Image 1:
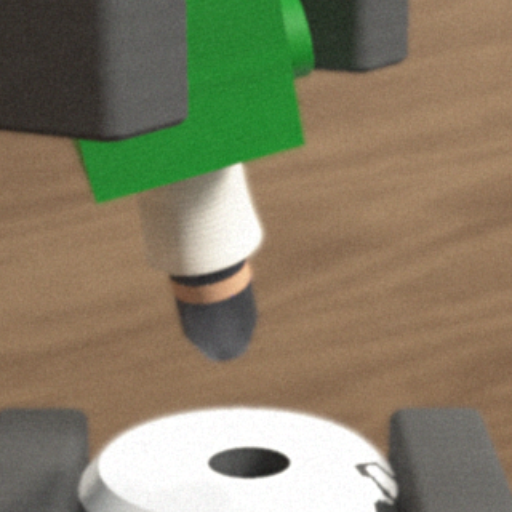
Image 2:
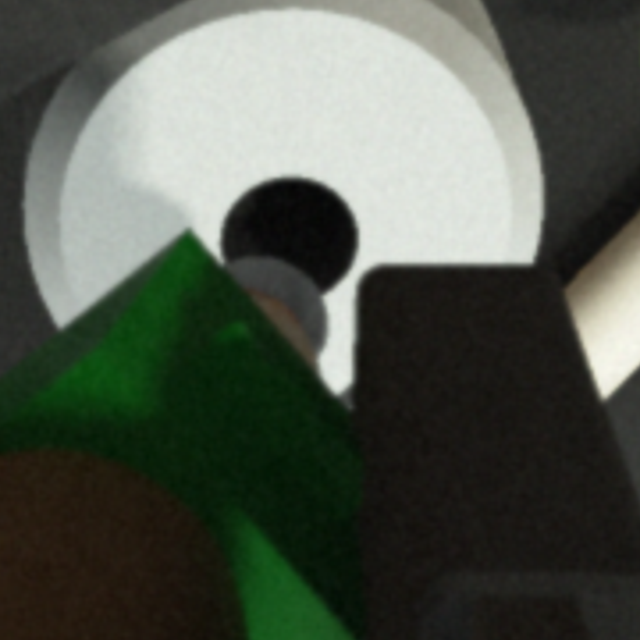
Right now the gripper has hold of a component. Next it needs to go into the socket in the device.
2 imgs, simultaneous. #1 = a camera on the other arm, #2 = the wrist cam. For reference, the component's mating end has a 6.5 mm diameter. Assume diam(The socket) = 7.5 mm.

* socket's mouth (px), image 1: [249, 462]
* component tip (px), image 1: [226, 348]
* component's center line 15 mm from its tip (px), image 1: [190, 192]
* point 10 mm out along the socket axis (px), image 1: [248, 353]
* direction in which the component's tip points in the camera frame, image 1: [0.18, 0.82, 0.54]
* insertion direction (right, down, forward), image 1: [0.01, 0.95, 0.32]
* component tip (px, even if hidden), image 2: [277, 298]
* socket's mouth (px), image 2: [289, 240]
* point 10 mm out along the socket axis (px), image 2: [302, 319]
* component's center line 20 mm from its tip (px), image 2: [167, 468]
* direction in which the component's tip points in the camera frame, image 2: [0.30, -0.30, 0.90]
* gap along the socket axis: 10.6 mm
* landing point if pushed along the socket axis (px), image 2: [265, 216]
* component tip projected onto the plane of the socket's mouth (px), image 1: [227, 464]
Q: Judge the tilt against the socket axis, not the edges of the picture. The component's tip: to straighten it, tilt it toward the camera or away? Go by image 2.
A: Toward, by 4°.
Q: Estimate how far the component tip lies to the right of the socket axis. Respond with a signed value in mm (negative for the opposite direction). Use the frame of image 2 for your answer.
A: -1.1
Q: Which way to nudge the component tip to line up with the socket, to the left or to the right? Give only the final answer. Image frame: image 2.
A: right
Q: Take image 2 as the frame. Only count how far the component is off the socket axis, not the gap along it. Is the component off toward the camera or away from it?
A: toward
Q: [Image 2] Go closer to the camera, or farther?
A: Farther.
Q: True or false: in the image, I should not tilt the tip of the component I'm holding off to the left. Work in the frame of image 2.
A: False
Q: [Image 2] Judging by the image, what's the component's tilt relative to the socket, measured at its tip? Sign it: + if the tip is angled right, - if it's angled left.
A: 17°
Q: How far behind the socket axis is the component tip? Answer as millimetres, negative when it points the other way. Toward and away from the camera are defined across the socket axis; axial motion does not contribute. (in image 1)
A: -0.4
